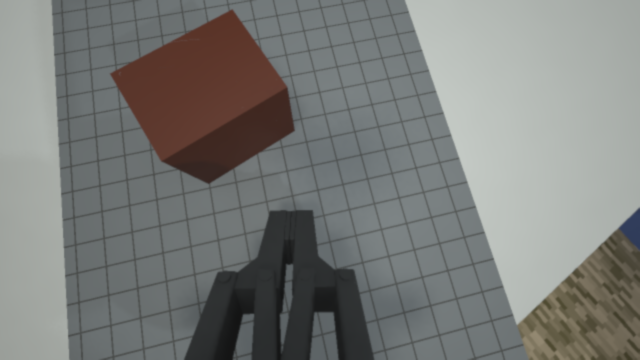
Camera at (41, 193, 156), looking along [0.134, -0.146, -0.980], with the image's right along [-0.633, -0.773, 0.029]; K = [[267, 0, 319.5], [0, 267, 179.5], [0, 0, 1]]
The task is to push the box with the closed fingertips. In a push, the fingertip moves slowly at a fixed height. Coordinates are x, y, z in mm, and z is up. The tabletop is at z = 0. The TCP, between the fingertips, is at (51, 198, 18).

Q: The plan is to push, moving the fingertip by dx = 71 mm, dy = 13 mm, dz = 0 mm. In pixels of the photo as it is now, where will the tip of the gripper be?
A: (191, 136)

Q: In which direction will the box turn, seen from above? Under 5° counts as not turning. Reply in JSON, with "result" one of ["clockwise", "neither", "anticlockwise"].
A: {"result": "clockwise"}

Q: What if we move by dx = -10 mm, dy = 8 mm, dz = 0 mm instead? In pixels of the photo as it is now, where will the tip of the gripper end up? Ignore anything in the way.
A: (293, 249)

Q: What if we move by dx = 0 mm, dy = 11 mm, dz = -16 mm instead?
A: (278, 237)

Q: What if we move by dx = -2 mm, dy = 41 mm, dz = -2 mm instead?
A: (230, 280)

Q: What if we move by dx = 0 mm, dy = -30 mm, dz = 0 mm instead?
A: (337, 187)

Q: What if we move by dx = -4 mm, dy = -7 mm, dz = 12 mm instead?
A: (307, 220)
